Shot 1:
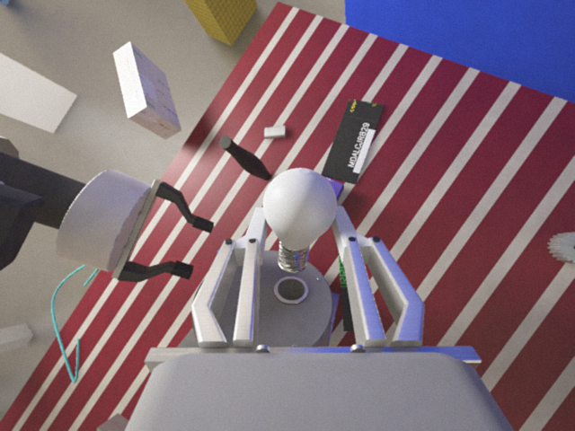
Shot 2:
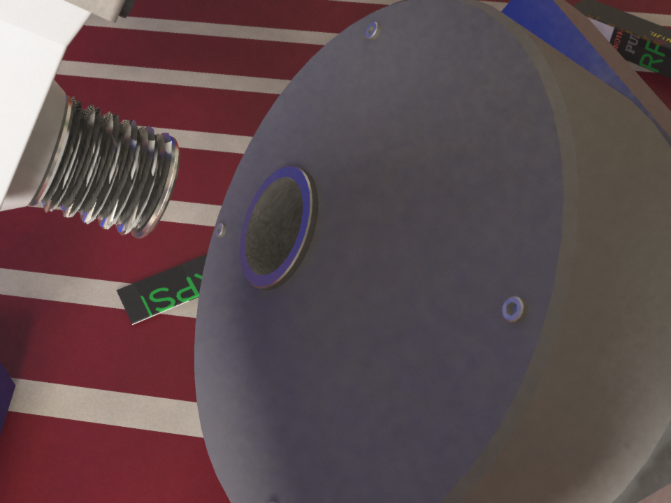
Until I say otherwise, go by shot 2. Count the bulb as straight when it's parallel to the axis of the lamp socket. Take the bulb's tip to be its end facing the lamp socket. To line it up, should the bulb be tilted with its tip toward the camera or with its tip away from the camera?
Tilt it 3° with its tip away from the camera.
